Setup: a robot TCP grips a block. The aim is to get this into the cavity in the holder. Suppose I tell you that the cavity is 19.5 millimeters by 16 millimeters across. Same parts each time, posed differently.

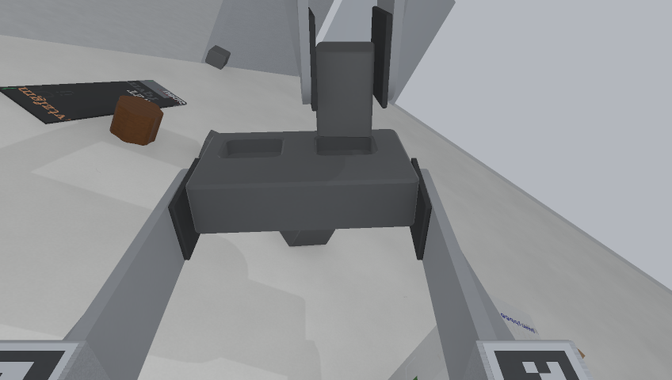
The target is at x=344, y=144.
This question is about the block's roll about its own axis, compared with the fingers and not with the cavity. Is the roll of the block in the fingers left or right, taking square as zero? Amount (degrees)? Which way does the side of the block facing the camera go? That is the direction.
Left, 11 deg
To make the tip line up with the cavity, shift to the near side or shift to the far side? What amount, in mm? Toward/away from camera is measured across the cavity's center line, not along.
Near side, 2 mm
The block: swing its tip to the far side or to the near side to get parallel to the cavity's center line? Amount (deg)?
Near side, 2 deg
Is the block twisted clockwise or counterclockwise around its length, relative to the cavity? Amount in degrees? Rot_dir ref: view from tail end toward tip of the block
Clockwise, 7 deg
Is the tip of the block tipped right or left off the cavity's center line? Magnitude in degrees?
0 deg
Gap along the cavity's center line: 5 mm

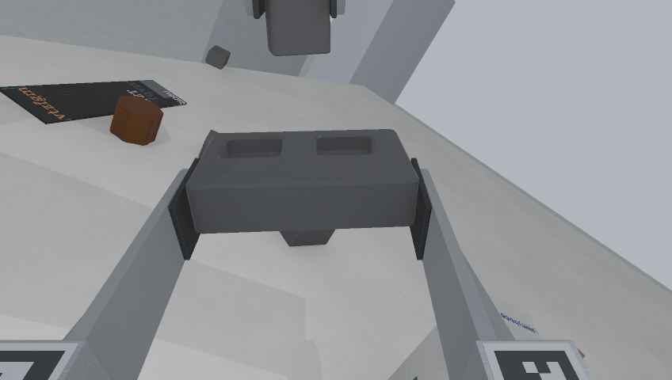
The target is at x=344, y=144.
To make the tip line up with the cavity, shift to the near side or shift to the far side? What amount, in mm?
Near side, 5 mm
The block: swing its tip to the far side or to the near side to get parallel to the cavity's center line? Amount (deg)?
Far side, 2 deg
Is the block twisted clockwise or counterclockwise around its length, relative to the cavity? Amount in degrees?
Counterclockwise, 12 deg
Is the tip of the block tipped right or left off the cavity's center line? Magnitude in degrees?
0 deg
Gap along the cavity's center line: 29 mm

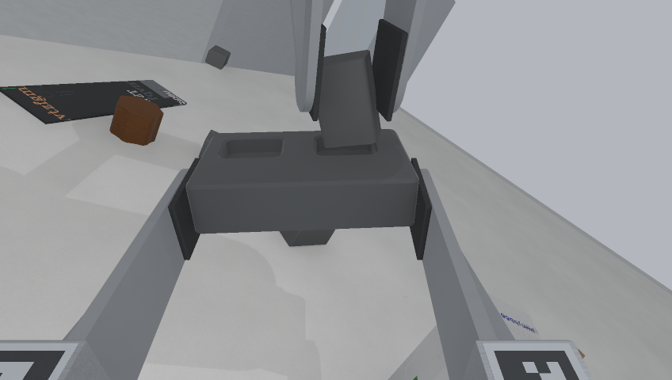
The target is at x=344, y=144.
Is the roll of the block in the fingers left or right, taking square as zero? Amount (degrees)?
Left, 27 deg
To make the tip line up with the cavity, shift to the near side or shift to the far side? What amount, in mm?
0 mm
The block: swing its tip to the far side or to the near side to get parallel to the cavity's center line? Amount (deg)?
Far side, 2 deg
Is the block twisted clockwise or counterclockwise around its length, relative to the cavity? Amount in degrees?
Clockwise, 15 deg
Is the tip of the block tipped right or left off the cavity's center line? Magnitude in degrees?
Right, 11 deg
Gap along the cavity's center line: 2 mm

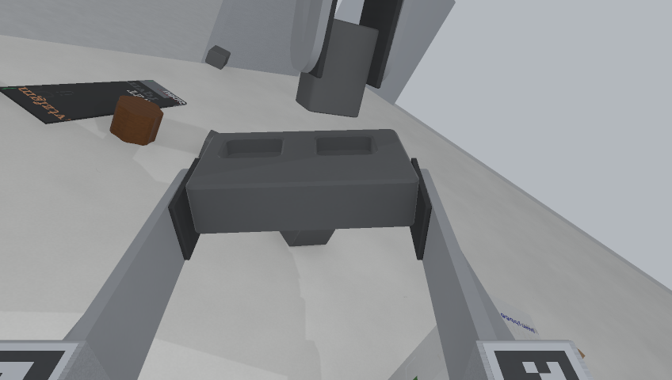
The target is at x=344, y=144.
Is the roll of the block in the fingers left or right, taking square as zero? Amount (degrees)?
0 deg
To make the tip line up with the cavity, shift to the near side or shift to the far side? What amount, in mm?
0 mm
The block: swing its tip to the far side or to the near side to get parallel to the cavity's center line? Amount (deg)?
Far side, 8 deg
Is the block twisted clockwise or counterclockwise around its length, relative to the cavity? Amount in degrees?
Counterclockwise, 20 deg
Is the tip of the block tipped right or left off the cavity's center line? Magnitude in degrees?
Left, 13 deg
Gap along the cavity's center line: 12 mm

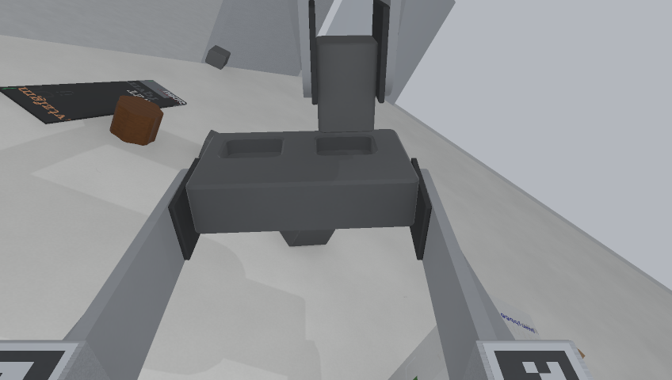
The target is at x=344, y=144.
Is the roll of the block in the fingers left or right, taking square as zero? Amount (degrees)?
0 deg
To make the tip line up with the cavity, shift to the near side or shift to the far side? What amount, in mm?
0 mm
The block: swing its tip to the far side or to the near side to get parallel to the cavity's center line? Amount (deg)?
0 deg
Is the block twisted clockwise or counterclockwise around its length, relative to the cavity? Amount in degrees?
0 deg
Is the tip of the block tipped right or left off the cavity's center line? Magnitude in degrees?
0 deg
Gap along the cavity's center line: 7 mm

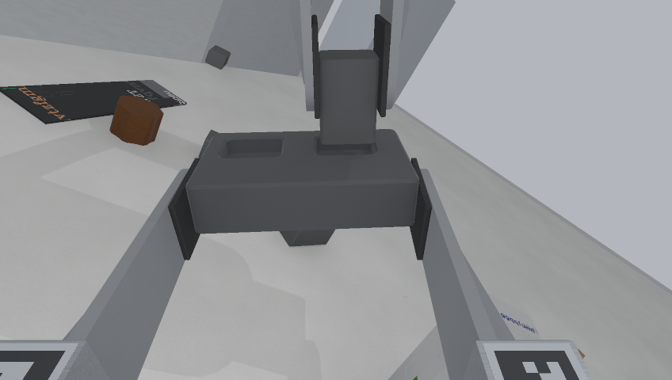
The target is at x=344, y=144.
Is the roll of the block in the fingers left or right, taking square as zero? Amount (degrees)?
0 deg
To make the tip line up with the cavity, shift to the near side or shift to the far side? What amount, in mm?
0 mm
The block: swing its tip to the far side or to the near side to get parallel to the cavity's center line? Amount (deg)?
0 deg
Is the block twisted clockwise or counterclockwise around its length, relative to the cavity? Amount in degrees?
0 deg
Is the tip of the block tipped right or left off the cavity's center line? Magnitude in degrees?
0 deg
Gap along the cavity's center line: 3 mm

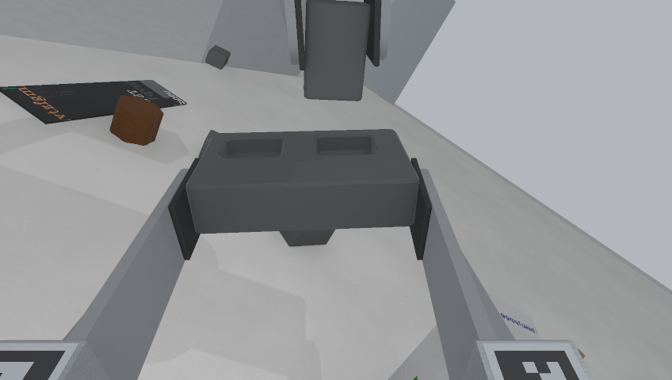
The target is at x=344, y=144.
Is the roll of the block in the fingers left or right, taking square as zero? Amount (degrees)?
0 deg
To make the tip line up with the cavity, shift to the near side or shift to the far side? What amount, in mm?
0 mm
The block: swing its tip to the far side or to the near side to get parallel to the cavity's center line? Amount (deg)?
Far side, 2 deg
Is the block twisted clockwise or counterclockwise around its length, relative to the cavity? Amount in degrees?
Counterclockwise, 2 deg
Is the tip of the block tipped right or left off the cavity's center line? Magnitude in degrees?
Left, 4 deg
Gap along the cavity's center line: 17 mm

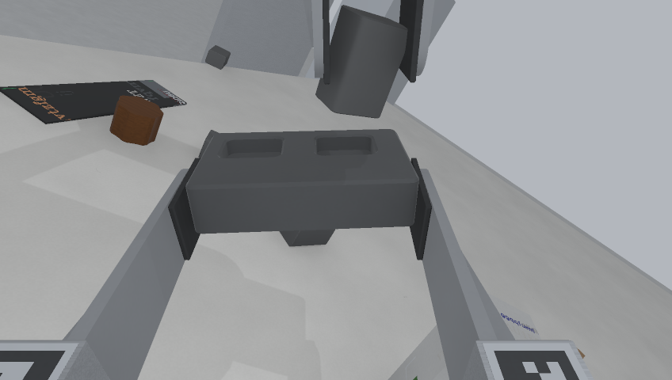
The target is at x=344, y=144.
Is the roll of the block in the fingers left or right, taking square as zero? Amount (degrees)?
Right, 24 deg
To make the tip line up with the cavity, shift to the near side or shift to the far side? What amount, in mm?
Far side, 5 mm
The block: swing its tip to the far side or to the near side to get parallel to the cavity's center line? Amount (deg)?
Far side, 1 deg
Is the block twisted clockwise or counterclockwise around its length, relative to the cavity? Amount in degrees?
Counterclockwise, 24 deg
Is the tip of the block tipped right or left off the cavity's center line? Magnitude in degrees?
Left, 18 deg
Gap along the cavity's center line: 15 mm
